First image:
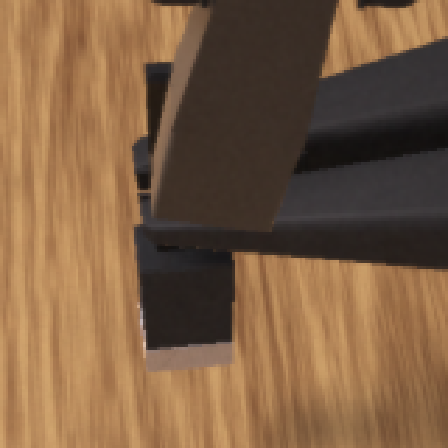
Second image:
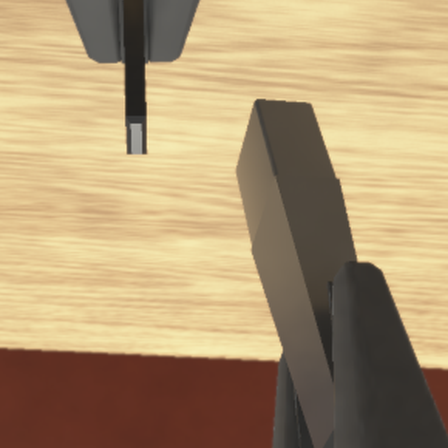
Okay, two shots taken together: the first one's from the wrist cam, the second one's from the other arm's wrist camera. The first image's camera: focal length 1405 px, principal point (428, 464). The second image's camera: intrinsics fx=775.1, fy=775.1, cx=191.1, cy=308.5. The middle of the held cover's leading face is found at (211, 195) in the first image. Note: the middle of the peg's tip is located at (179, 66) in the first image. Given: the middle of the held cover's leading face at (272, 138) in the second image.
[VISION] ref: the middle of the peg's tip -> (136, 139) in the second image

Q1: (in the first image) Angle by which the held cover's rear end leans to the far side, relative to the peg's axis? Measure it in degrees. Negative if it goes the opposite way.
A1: -2

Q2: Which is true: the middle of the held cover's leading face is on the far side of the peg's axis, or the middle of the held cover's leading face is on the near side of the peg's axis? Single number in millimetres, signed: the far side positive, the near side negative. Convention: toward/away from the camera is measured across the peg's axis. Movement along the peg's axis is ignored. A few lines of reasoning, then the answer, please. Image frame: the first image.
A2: The first image: leading end at (211, 195), peg at (179, 66)
The second image: leading end at (272, 138), peg at (136, 139)
Let g be the gap along the axis, d the offset away from the first image's camera, and s the offset to the right in the first image
s ≈ 4.3 mm
In the first image it looks -17.0 mm out along the axis: 0.65 g + 0.76 d - 0.01 s = -17.0
In the second image it looks 24.1 mm across the axis (right is positive): -0.99 d + 0.11 s = 24.1
Solving: g = 1.8 mm, d = -23.9 mm
So: -23.9

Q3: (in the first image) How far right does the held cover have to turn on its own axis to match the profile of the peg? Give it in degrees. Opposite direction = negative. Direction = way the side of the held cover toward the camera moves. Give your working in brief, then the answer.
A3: Across its leading end, its midline runs from (151, 187) to (270, 203)
Matched to the peg, that would run from (151, 194) to (270, 196)
So it's rolled about 8° left
So: 8

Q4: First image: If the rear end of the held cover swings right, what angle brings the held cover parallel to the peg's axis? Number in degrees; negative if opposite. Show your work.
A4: Leading end at (211, 195)
30 mm back along its center line: (253, 54)
If it were straight, that would be at (212, 44)
The difference has a component of 41.3 px right
At about 8.46 px/mm, that's 41.3 / 8.46 = 4.9 mm
Its rear end leans asin(4.9 / 30) = 9° that way, so its leading end points left
So: -9

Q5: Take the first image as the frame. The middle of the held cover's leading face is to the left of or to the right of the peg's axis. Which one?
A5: Right
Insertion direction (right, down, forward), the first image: [-0.14, 0.43, 0.89]
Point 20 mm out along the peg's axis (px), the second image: (138, 230)
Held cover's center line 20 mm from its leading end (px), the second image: (293, 216)
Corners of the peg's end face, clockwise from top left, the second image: (130, 123), (141, 123), (142, 154), (131, 154)
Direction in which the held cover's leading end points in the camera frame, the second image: [-0.11, -0.77, 0.62]
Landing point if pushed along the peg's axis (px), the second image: (271, 131)
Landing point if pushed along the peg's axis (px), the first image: (211, 202)

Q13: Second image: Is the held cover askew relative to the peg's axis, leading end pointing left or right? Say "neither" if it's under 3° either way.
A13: Left

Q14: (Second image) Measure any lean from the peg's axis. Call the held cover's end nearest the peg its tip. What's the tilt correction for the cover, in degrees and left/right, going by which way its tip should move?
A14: 4° right

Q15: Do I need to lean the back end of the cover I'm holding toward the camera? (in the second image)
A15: No.
